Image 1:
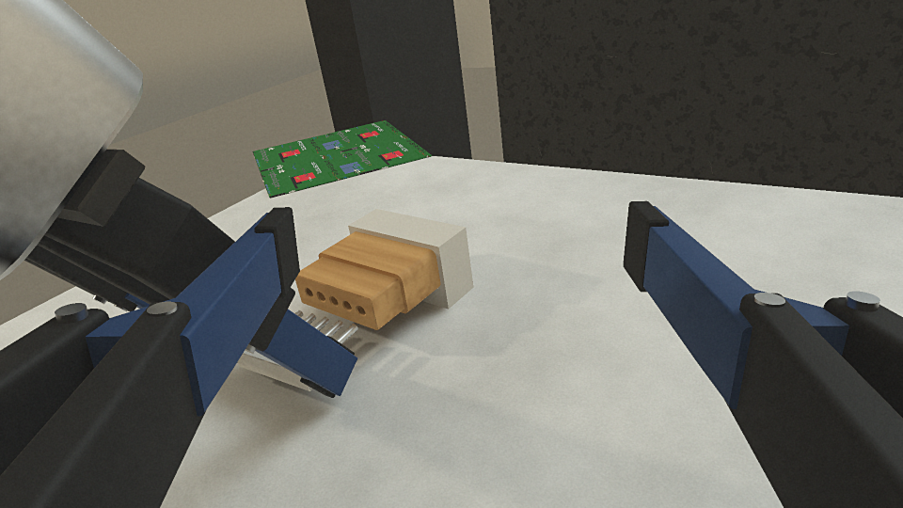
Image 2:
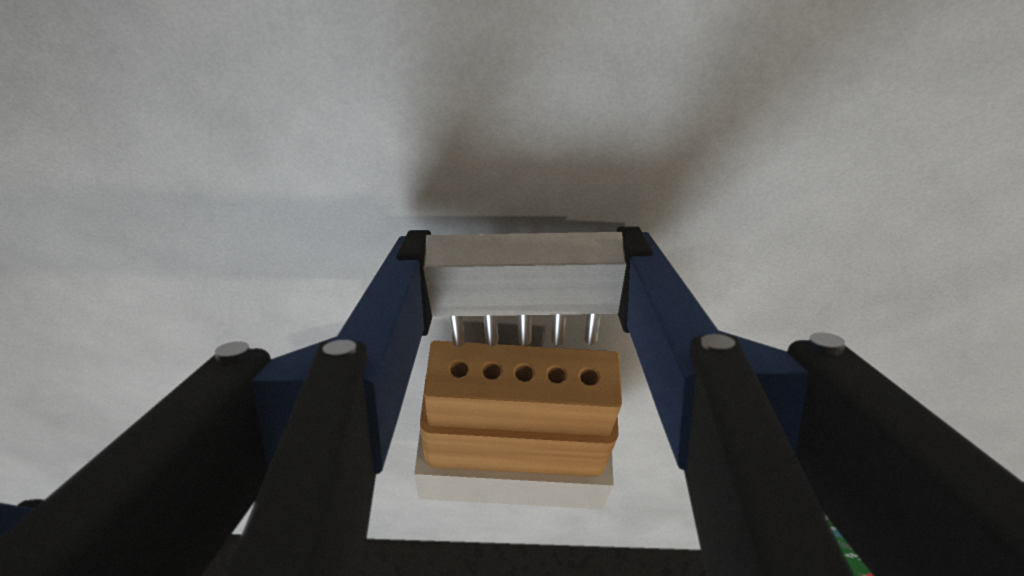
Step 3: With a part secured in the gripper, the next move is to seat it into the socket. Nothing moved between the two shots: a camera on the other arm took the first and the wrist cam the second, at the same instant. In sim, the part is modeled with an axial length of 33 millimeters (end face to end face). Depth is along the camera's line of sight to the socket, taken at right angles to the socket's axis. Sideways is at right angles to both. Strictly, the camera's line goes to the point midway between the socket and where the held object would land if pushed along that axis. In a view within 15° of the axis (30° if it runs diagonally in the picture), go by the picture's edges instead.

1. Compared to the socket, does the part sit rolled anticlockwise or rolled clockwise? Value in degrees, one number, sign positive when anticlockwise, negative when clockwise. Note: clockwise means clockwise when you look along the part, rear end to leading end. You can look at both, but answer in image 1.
3
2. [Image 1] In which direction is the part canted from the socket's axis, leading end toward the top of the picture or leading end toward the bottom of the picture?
Up
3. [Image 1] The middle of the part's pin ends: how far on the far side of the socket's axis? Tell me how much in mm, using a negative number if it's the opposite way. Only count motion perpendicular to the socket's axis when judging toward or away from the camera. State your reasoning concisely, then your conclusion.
Image 1: leading end at (326, 319), socket at (333, 301)
Image 2: leading end at (524, 340), socket at (524, 372)
Let g be the gap along the axis, d the offset away from image 1's camera, and s the offset downward in image 1
s ≈ 4.6 mm
In image 1 it looks 6.7 mm out along the axis: 0.86 g + 0.51 d - 0.01 s = 6.7
In image 2 it looks -0.8 mm across the axis (right is positive): 0.75 d - 0.66 s = -0.8
Solving: g = 6.1 mm, d = 3.0 mm
Answer: 3.0
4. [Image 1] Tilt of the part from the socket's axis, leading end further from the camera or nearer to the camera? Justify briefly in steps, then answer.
Leading end at (326, 319)
30 mm back along its center line: (275, 364)
If it were straight, that would be at (270, 360)
The difference has a component of 0.9 px nearer to the camera
At about 1.06 px/mm, that's 0.9 / 1.06 = 0.8 mm
Its rear end leans asin(0.8 / 30) = 2° that way, so its leading end points further from the camera
Answer: Further
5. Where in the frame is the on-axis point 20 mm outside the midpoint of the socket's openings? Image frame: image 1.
(297, 326)
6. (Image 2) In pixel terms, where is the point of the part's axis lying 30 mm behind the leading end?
(524, 258)
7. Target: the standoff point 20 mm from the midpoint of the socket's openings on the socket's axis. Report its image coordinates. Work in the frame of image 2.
(529, 328)
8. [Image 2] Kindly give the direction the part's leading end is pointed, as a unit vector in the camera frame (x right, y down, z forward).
[0.02, 0.63, 0.78]
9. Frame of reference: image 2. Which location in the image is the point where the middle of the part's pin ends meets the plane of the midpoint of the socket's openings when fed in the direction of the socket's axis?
(523, 353)
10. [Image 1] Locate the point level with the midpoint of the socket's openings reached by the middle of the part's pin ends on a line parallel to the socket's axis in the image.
(337, 312)
